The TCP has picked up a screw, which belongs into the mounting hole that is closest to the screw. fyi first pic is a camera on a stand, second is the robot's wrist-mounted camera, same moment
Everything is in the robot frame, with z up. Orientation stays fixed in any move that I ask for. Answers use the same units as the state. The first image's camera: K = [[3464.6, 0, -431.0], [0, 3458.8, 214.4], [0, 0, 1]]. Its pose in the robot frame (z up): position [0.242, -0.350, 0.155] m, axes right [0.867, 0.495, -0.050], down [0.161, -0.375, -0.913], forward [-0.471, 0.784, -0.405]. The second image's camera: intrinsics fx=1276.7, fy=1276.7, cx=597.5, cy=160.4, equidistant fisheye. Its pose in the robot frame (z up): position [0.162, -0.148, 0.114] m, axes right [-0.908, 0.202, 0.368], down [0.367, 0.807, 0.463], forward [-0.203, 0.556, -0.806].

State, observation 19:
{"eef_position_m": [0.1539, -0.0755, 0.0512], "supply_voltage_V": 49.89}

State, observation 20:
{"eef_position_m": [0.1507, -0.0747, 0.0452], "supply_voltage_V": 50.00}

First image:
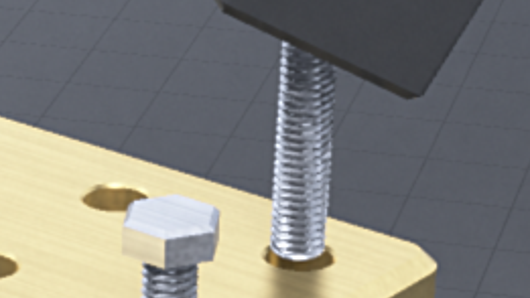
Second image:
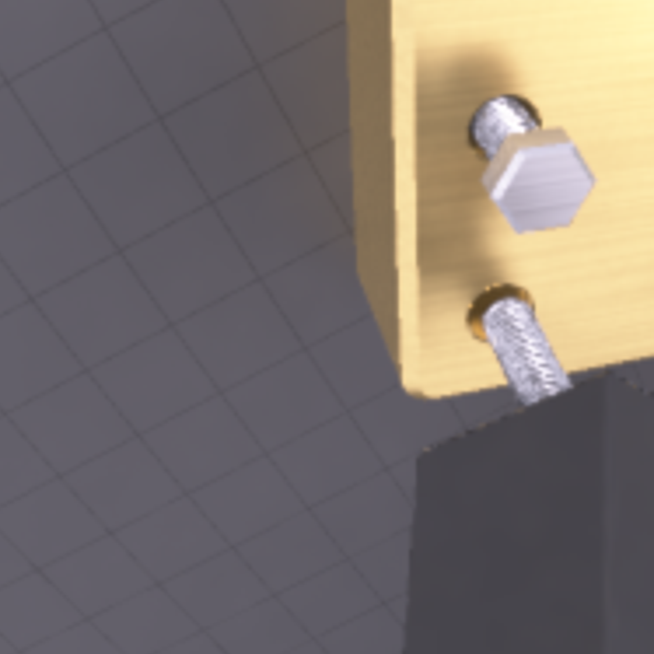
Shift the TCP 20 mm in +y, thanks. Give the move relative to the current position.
[0.0000, 0.0200, 0.0000]
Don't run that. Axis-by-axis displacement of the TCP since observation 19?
[-0.0032, 0.0008, -0.0060]
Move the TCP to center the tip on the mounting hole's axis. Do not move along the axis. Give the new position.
[0.1512, -0.0754, 0.0452]
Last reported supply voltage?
50.00 V
